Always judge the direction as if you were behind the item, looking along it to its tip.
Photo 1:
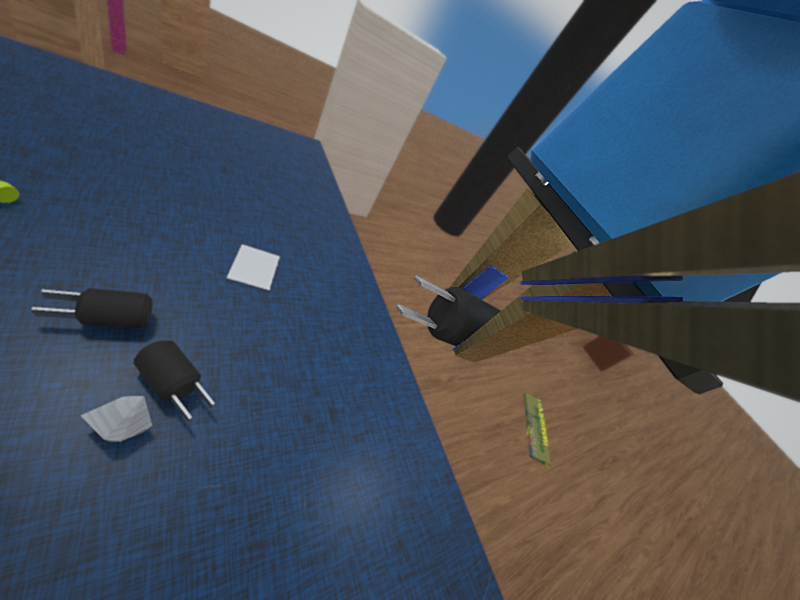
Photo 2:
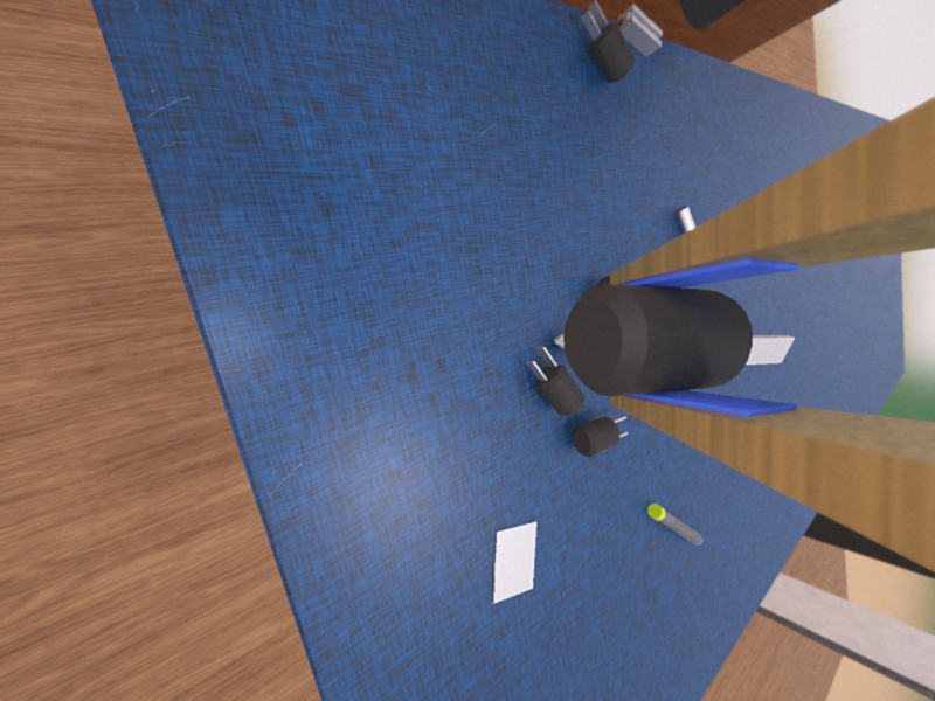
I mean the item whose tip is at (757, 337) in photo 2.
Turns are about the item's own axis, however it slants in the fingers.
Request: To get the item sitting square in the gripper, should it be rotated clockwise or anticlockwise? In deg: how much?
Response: 24° anticlockwise
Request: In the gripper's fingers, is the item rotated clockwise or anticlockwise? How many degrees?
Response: 24° clockwise
